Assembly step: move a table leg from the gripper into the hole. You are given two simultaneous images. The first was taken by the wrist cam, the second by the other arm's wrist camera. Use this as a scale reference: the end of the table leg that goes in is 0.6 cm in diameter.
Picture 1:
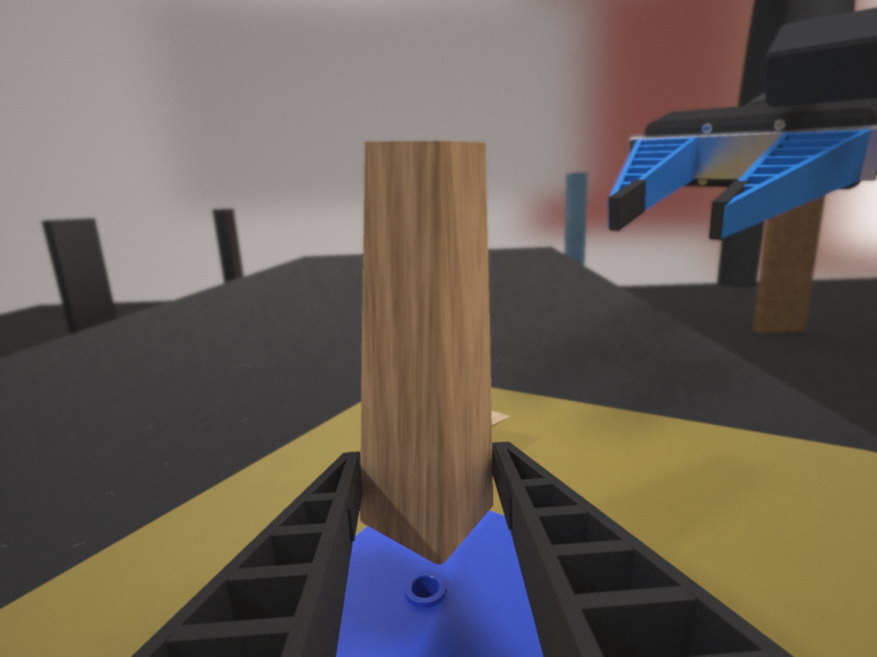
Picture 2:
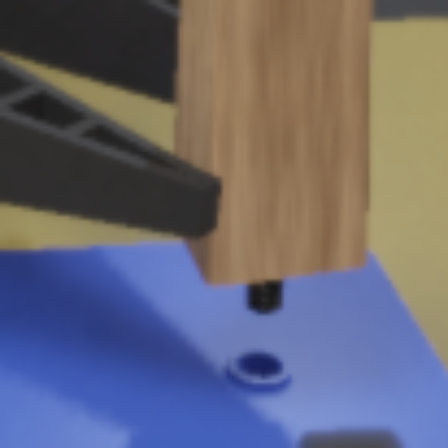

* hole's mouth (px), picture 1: (425, 586)
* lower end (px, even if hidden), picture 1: (428, 547)
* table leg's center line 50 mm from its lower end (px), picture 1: (427, 371)
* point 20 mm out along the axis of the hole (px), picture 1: (421, 520)
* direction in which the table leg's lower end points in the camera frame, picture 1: [0.00, 0.94, 0.35]
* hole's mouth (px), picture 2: (259, 364)
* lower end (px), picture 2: (264, 305)
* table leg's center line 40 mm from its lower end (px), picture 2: (271, 58)
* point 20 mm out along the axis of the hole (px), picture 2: (276, 257)
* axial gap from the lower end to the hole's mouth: 12 mm
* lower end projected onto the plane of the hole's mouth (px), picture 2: (254, 367)
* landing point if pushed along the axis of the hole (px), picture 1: (430, 585)
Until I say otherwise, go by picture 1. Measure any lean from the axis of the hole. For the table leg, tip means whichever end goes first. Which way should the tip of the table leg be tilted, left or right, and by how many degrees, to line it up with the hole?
Right, 2 degrees
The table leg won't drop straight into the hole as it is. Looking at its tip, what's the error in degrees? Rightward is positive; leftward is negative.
-2°
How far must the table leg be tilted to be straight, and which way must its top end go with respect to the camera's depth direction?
6 degrees, top end away from the camera
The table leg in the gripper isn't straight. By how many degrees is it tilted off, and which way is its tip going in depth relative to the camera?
6°, tip away from the camera
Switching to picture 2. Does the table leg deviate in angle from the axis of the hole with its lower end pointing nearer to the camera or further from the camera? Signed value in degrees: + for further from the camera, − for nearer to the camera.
-1
